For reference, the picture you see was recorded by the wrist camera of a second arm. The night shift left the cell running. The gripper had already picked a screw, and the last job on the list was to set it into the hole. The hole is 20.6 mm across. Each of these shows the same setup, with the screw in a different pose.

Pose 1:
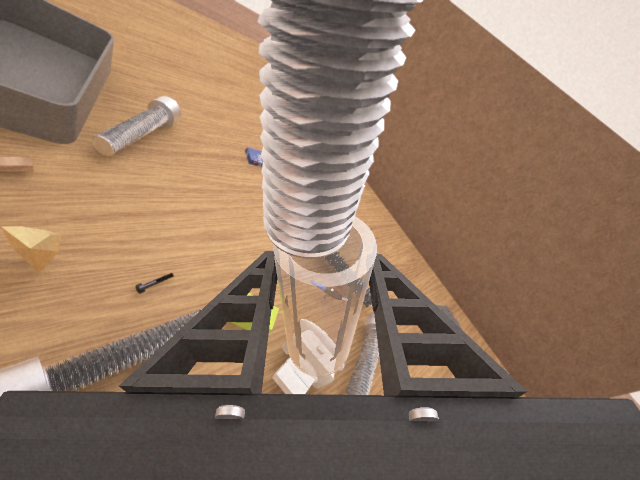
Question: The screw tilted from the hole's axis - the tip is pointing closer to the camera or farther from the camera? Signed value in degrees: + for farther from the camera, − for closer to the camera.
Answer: 1
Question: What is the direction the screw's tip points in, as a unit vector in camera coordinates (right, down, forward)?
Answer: [-0.13, 0.65, 0.75]
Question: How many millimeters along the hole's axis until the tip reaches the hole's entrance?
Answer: 12 mm

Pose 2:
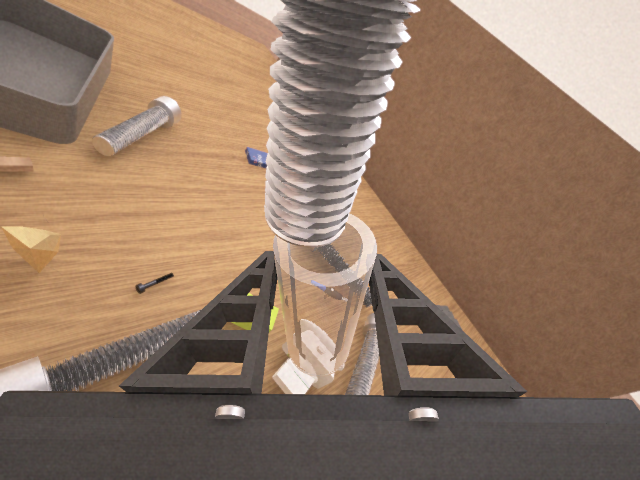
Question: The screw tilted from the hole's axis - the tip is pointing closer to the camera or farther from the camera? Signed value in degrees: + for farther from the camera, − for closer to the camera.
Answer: -1
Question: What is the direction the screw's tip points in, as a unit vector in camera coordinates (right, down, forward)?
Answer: [-0.17, 0.67, 0.73]
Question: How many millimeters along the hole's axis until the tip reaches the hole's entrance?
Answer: 10 mm

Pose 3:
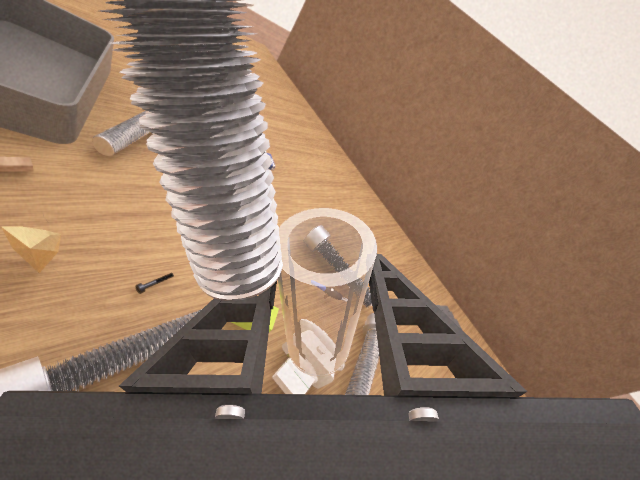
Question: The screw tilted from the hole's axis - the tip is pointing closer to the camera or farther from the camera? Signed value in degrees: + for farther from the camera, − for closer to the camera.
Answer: -11
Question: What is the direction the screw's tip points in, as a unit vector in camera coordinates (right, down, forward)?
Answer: [0.00, 0.80, 0.60]
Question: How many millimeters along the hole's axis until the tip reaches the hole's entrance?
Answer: 3 mm

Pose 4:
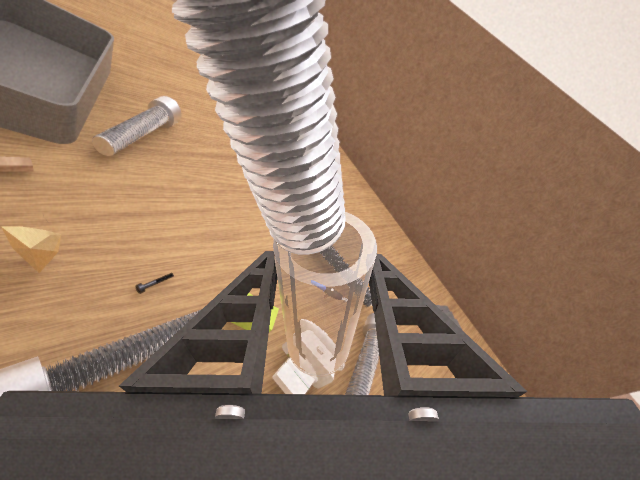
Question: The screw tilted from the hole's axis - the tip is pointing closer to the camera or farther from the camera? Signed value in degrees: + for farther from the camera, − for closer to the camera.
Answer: 6
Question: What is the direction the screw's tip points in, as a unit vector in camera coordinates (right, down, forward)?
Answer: [0.13, 0.58, 0.80]
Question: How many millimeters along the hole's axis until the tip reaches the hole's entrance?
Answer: 5 mm

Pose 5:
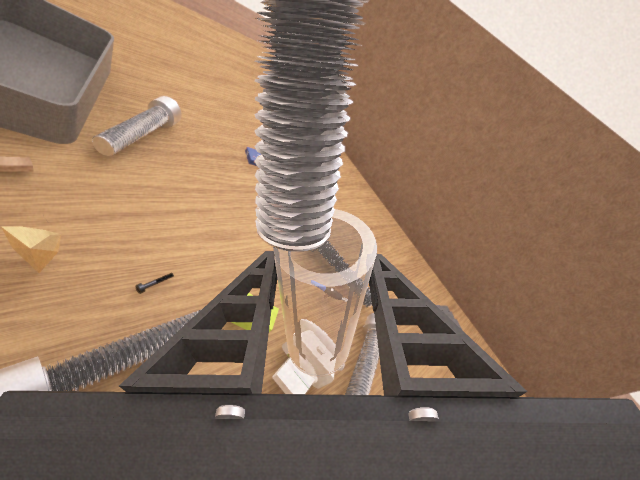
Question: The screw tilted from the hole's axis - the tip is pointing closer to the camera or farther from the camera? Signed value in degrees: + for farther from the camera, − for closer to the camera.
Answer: -14
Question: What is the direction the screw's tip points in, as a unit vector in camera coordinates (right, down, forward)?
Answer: [-0.12, 0.82, 0.55]
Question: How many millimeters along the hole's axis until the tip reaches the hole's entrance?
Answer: 3 mm

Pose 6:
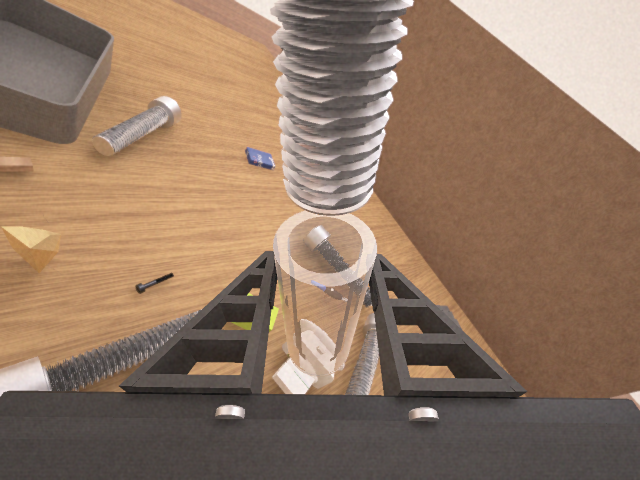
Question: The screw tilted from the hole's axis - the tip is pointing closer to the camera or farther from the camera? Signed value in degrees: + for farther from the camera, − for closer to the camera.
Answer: 0
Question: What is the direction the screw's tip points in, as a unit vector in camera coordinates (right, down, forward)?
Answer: [-0.03, 0.67, 0.74]
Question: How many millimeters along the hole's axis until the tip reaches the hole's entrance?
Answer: 19 mm

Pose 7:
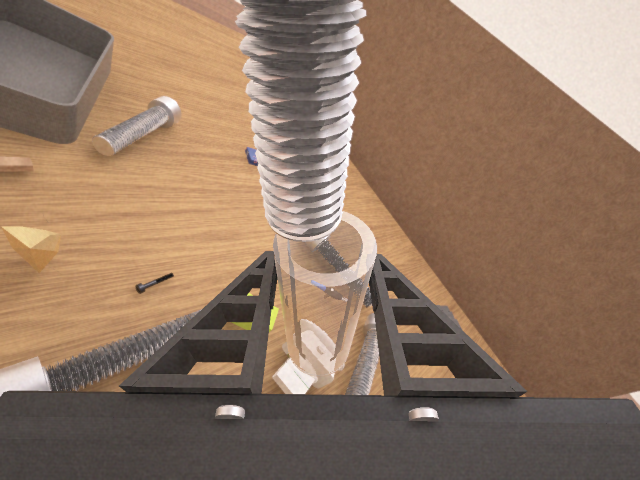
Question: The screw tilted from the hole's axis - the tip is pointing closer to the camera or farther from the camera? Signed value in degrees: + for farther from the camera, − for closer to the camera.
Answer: 0
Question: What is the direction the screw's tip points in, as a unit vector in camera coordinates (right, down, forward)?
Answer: [-0.03, 0.67, 0.74]
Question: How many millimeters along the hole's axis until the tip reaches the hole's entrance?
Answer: 7 mm

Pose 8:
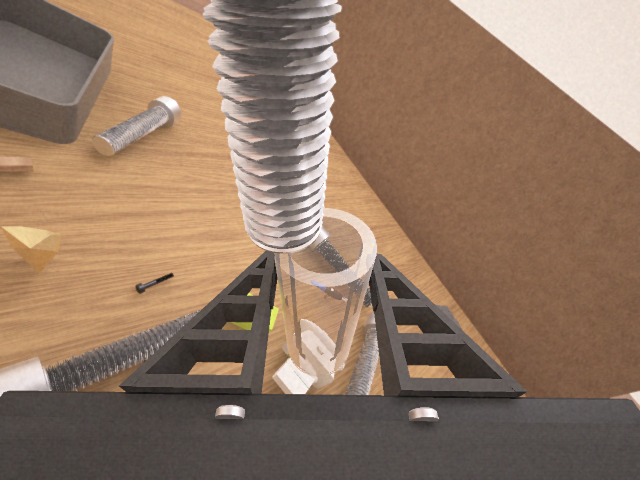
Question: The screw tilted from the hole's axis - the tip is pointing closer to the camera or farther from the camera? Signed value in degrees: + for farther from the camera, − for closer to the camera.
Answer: 0
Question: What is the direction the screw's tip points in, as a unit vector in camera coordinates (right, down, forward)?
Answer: [-0.06, 0.66, 0.75]
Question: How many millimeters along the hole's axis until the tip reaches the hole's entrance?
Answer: 5 mm
